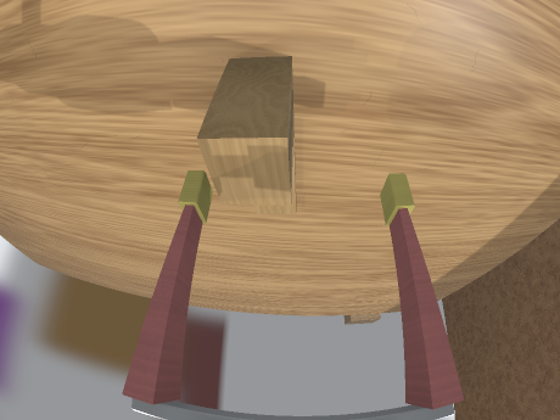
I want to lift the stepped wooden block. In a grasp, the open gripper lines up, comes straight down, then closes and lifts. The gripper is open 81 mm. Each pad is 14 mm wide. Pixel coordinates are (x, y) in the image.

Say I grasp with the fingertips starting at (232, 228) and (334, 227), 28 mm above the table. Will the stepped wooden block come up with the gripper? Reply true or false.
false
